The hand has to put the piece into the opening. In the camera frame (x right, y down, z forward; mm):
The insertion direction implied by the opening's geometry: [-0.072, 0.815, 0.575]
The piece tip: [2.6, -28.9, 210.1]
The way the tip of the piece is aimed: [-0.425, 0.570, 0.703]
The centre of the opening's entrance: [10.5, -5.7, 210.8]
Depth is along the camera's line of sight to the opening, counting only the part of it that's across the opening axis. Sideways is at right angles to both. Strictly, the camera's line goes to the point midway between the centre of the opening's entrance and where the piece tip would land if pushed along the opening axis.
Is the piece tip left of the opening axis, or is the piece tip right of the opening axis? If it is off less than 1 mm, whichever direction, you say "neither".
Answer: left
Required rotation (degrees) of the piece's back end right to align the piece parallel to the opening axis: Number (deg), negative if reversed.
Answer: -22
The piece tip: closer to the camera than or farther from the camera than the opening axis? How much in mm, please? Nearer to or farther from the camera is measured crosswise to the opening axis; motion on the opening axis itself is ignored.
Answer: farther, 12 mm
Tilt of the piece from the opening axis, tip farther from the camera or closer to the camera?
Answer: farther
